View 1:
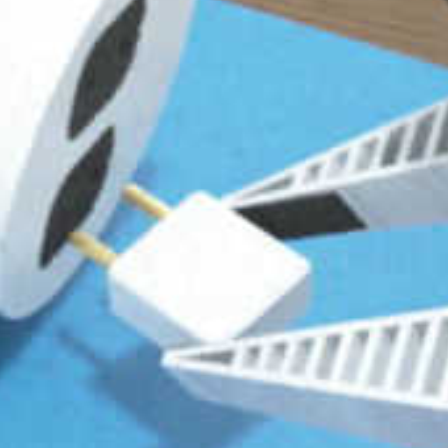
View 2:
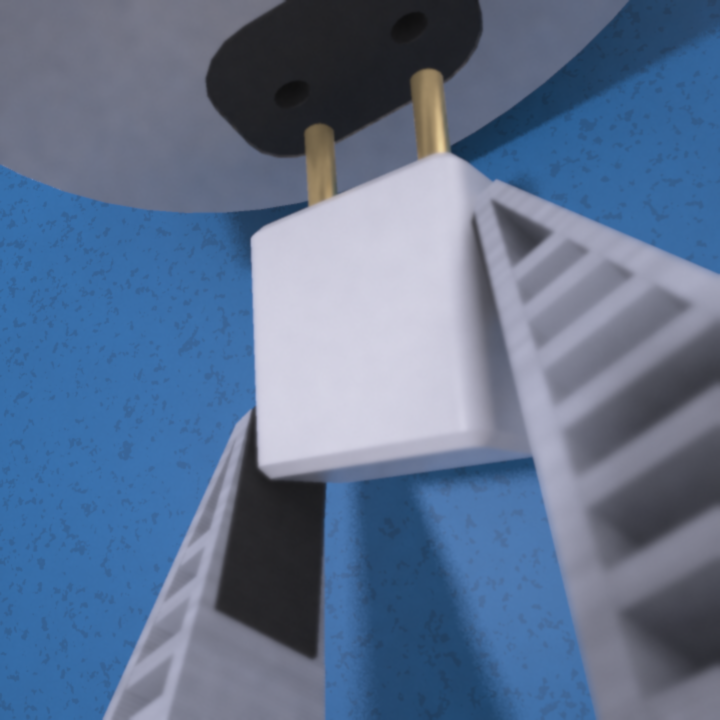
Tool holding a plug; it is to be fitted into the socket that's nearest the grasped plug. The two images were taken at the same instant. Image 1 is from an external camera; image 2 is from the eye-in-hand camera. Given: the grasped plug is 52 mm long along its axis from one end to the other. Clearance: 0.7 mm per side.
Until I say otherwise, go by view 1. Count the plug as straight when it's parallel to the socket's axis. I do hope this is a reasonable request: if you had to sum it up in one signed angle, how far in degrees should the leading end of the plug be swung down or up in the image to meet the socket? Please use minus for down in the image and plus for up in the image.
-10°

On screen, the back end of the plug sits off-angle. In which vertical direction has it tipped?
Down

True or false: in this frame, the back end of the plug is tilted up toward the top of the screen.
False

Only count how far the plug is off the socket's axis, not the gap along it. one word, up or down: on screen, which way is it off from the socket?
down

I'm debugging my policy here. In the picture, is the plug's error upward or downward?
Downward

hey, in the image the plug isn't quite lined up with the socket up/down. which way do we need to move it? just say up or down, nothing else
up

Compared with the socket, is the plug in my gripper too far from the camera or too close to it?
It's too far from the camera.

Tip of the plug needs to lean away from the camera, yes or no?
No

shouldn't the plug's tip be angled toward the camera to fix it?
yes

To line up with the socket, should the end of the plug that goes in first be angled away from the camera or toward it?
toward

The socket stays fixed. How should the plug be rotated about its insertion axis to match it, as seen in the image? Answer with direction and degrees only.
clockwise 18 degrees

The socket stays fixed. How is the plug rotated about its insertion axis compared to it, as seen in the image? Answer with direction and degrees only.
counterclockwise 18 degrees
